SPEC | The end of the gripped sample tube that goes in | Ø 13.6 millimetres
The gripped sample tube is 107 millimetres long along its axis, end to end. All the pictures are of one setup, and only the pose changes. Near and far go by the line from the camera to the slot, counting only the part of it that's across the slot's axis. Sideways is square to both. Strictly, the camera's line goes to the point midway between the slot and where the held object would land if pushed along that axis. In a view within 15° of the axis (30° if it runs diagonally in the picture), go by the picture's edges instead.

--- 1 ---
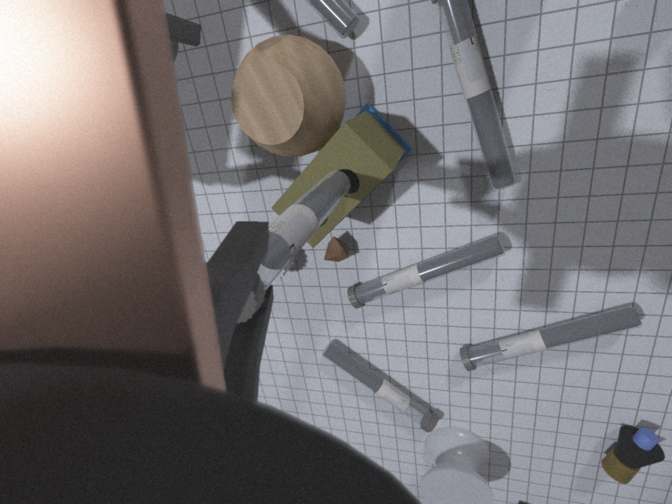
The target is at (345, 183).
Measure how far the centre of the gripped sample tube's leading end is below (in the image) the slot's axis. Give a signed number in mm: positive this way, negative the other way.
-0.3
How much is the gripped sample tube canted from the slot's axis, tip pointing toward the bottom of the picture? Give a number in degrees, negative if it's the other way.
0
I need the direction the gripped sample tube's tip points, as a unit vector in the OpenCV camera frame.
[0.27, -0.43, 0.86]

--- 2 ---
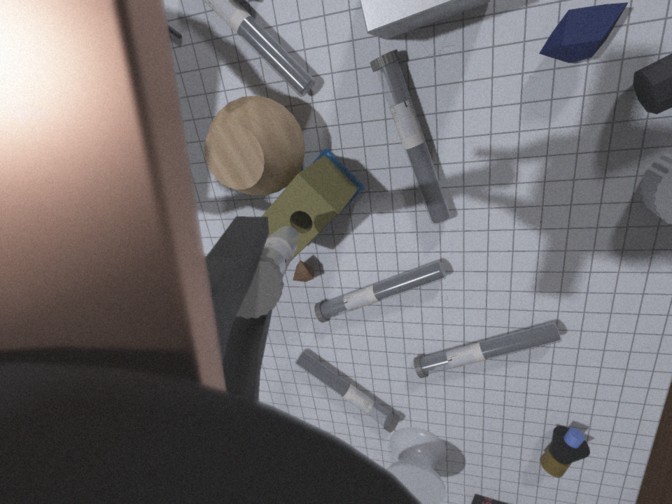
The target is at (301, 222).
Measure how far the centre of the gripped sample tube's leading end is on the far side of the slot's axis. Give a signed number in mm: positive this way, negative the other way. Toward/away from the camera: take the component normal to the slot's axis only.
-2.3
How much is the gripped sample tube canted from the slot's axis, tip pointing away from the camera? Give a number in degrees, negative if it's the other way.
25
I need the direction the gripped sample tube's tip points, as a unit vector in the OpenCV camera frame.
[-0.04, -0.15, 0.99]

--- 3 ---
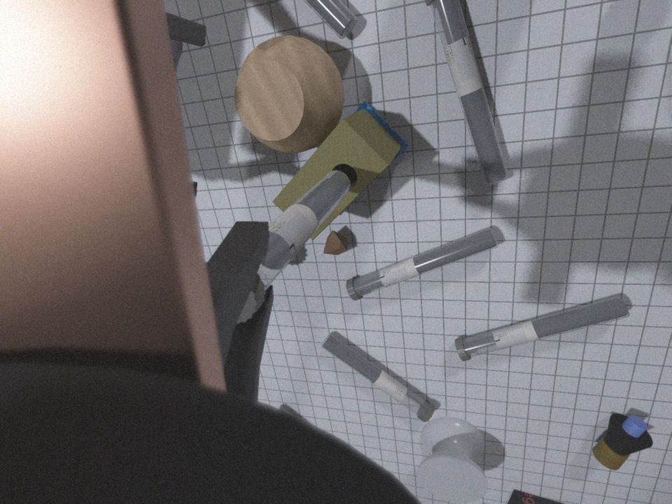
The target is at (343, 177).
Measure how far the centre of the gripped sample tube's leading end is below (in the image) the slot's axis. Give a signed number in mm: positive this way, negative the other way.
0.0
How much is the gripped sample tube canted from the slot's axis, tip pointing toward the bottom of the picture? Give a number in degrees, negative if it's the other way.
0
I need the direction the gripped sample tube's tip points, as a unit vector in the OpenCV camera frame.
[0.27, -0.43, 0.86]

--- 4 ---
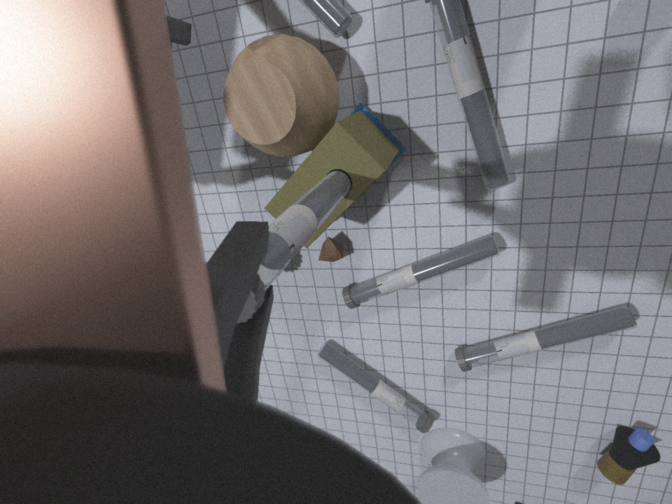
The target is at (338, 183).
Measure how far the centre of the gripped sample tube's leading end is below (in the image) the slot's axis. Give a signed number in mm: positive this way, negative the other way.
0.1
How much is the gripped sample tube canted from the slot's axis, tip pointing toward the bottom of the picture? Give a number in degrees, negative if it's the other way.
0
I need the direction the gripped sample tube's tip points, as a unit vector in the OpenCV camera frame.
[0.27, -0.43, 0.86]

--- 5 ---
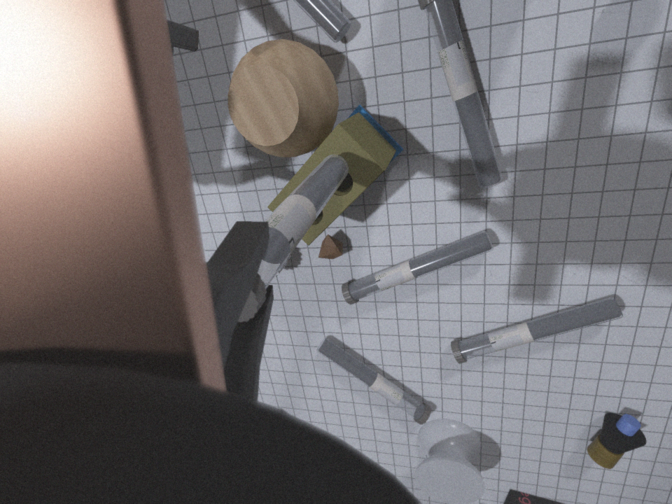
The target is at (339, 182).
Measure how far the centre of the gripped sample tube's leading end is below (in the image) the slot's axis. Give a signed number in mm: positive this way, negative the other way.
-10.1
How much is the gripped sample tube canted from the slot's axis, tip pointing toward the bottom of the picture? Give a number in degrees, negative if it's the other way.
-4
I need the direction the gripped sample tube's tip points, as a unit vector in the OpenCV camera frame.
[0.26, -0.50, 0.83]

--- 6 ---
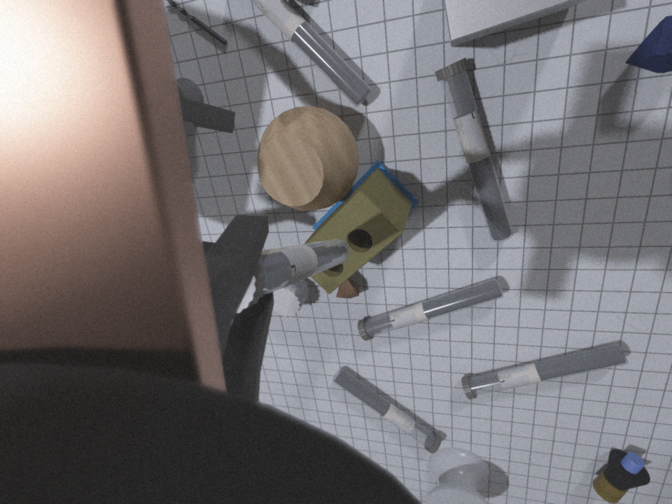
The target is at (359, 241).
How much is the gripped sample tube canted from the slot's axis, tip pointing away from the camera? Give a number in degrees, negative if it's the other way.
19
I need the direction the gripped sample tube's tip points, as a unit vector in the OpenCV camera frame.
[0.27, -0.08, 0.96]
